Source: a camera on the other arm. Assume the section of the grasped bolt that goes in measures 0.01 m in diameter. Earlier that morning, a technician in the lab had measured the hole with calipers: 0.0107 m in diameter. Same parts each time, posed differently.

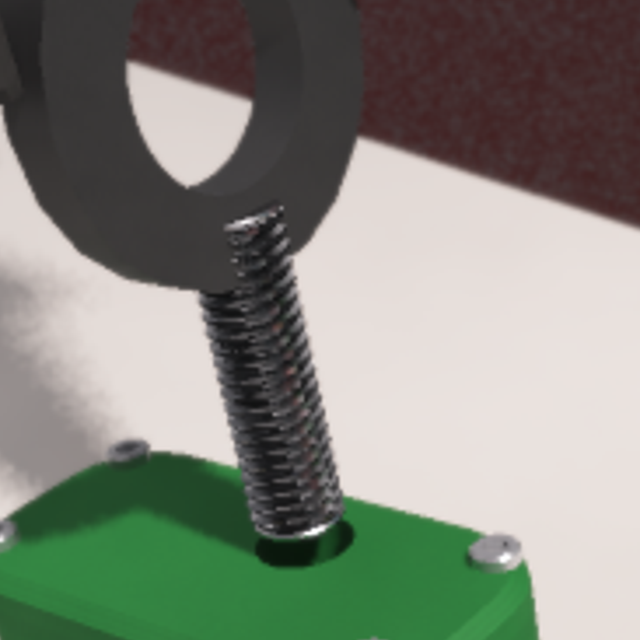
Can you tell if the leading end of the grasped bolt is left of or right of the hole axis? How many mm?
0 mm

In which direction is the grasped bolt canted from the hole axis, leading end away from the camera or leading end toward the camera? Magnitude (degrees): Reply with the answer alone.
Away, 0.2°
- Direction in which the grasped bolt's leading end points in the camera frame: [0.11, 0.82, 0.56]

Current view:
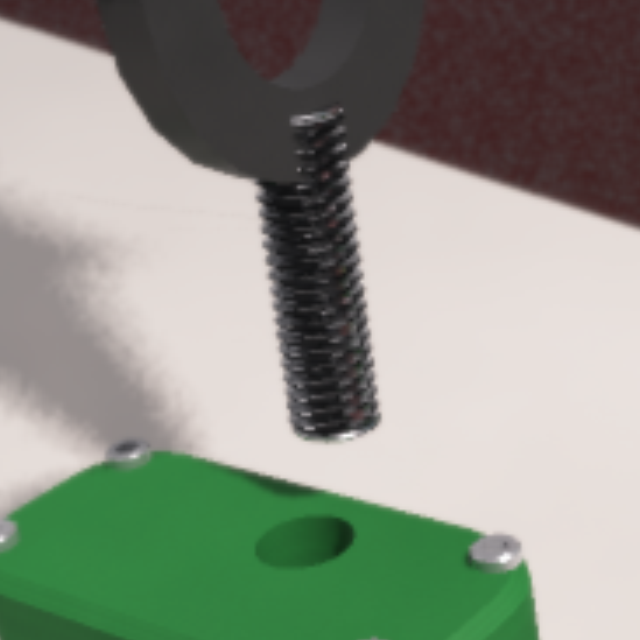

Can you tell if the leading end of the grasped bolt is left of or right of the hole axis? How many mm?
Right, 6 mm

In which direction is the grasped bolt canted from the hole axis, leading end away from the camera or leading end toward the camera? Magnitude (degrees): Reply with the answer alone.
Toward, 2.4°
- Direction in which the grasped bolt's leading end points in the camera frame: [0.06, 0.86, 0.51]

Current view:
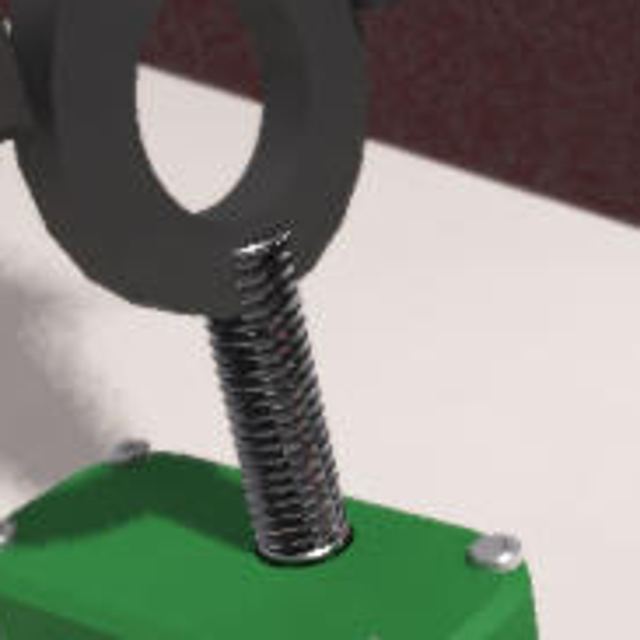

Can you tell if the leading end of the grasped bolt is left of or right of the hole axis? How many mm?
0 mm

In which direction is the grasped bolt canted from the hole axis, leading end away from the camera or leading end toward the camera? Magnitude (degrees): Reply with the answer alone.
0.0°
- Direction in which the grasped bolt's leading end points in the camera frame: [0.11, 0.82, 0.56]

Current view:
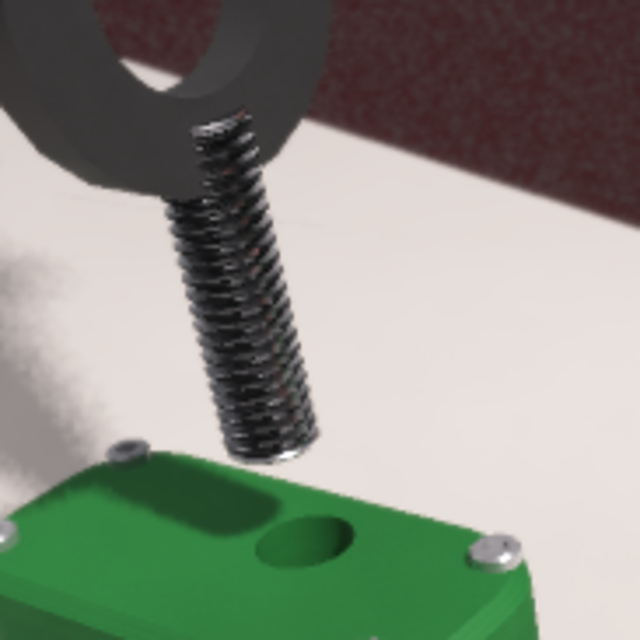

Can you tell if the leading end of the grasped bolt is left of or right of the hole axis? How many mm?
Left, 1 mm

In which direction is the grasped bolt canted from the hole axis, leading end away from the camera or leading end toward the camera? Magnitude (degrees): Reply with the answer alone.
Toward, 0.6°
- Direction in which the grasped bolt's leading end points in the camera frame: [0.11, 0.83, 0.55]

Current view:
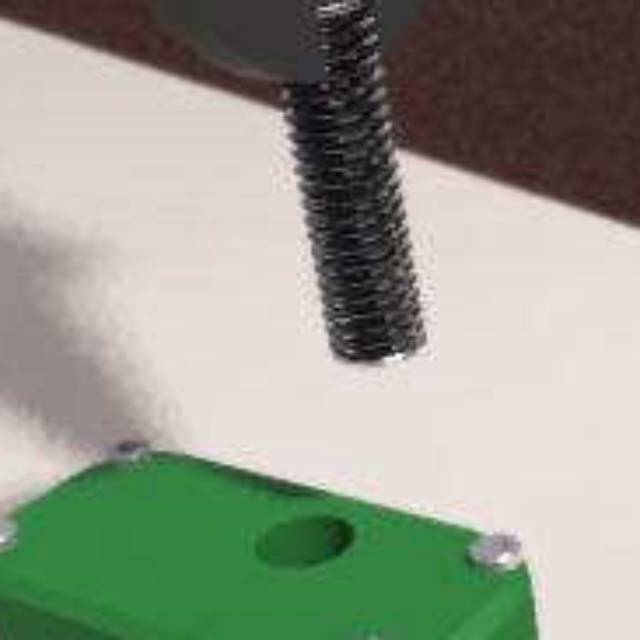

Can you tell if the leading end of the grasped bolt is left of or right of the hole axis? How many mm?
Right, 11 mm

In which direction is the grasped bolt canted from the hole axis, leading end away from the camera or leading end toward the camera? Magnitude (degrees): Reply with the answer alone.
0.0°
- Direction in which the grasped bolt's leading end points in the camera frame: [0.11, 0.82, 0.56]

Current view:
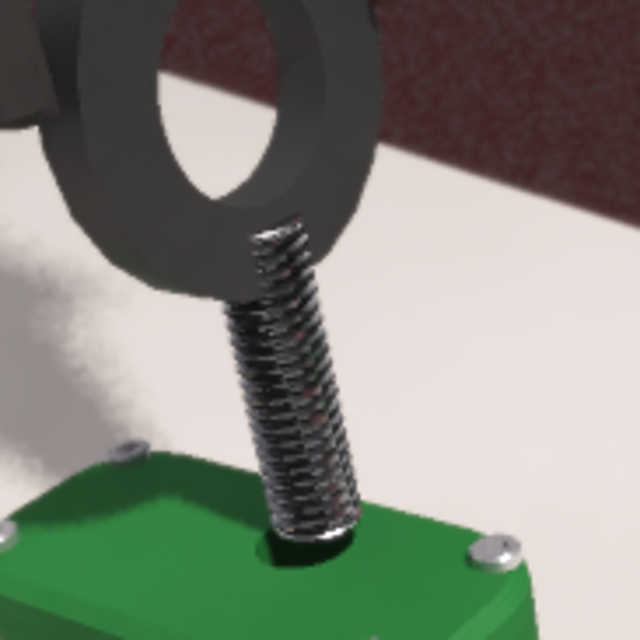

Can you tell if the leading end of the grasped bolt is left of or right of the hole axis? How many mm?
Right, 2 mm

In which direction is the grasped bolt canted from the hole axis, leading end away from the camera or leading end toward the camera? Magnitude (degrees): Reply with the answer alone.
0.0°
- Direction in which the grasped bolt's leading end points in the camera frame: [0.11, 0.82, 0.56]

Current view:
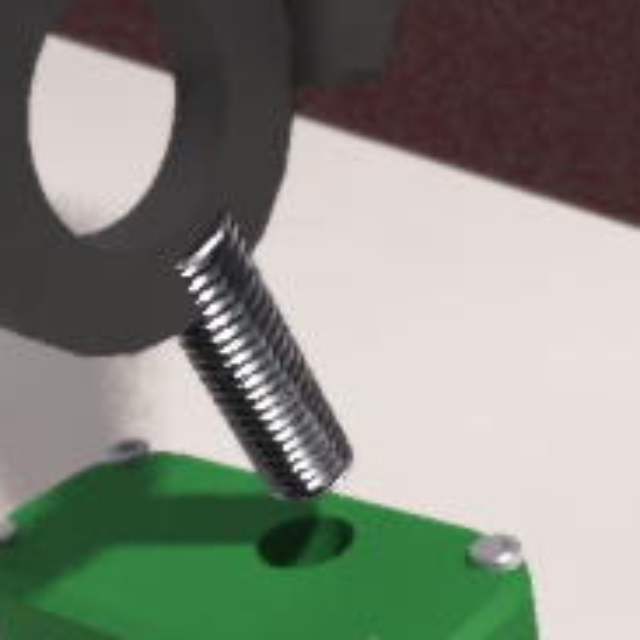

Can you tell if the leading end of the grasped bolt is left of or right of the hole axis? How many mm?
Right, 2 mm

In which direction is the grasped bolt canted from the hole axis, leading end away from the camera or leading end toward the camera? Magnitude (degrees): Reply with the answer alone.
Away, 20.1°
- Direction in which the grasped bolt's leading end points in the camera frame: [0.22, 0.54, 0.82]

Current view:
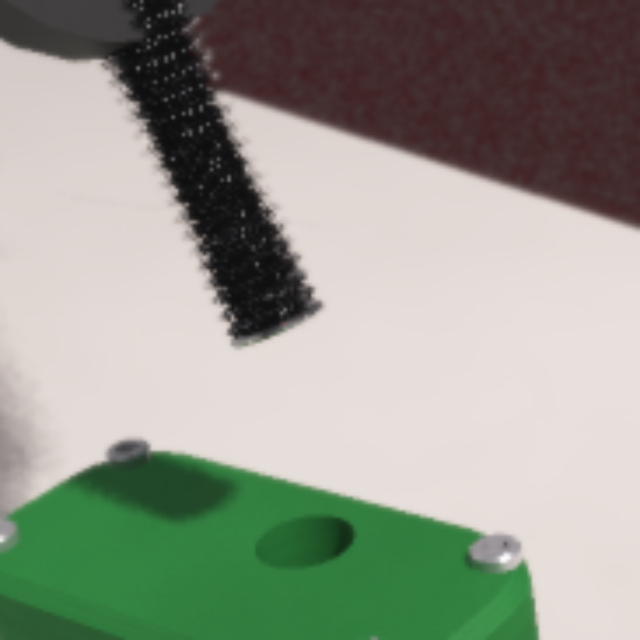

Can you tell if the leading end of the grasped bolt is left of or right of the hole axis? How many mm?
Right, 2 mm

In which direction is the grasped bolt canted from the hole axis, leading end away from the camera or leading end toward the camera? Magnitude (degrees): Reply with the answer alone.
Toward, 15.5°
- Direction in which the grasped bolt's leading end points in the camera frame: [0.37, 0.87, 0.34]
